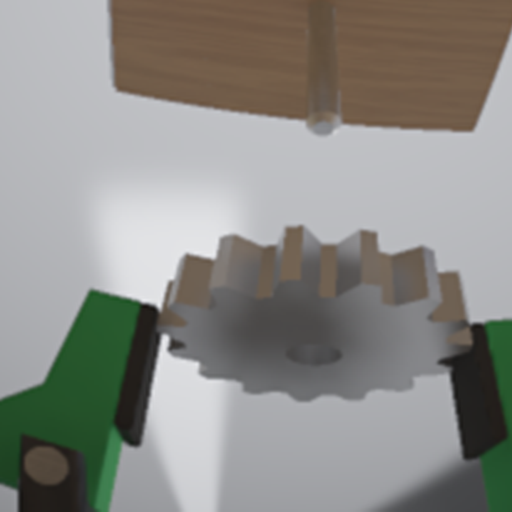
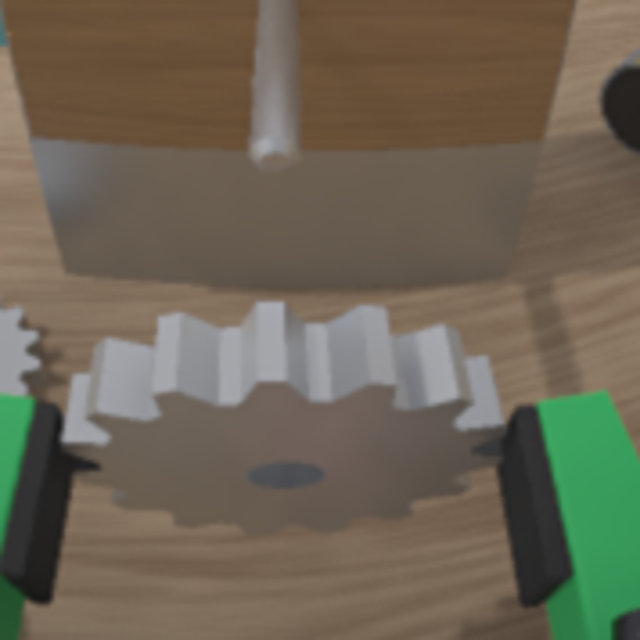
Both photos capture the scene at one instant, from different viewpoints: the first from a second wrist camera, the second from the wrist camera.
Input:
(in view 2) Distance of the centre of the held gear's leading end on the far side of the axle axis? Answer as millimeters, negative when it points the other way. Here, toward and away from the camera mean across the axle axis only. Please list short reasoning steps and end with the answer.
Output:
View 2: leading end at (283, 409), axle at (275, 162)
View 1: leading end at (315, 308), axle at (323, 129)
Let g be the gap along the axis, d the offset away from view 2's camera, and s the offset to the right in view 2
s ≈ 1.3 mm
In view 2 it looks 25.9 mm out along the axis: 0.71 g + 0.7 d - 0.01 s = 25.9
In view 1 it looks 26.3 mm out along the axis: 0.69 g - 0.71 d - 0.13 s = 26.3
Solving: g = 37.4 mm, d = -0.9 mm
Answer: -0.9
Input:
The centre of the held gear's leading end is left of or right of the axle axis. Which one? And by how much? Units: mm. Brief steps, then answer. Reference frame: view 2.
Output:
Leading end at (283, 409), axle at (275, 162)
Gap along the axis ≈ 37.3 mm
Pushed straight on, it lands at (285, 157)
Its miss has a component of 10.2 px right
Scale that way ≈ 7.7 px/mm
Offset = 10.2 / 7.7 = 1.3 mm
Answer: Right, 1.3 mm
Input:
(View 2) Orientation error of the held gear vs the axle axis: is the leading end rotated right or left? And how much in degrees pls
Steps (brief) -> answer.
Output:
Leading end at (283, 409)
10 mm back along its center line: (286, 497)
If it were straight, that would be at (283, 496)
The difference has a component of 3.8 px right
At about 11.21 px/mm, that's 3.8 / 11.21 = 0.3 mm
Its tail end leans asin(0.3 / 10) = 2° that way, so its leading end points left
Answer: Left, 2 degrees
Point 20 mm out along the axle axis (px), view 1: (325, 213)
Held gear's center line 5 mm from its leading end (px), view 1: (314, 338)
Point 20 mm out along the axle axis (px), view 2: (272, 282)
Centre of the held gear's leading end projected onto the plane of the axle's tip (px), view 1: (315, 131)
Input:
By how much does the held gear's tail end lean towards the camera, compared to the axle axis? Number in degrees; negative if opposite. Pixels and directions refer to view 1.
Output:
1
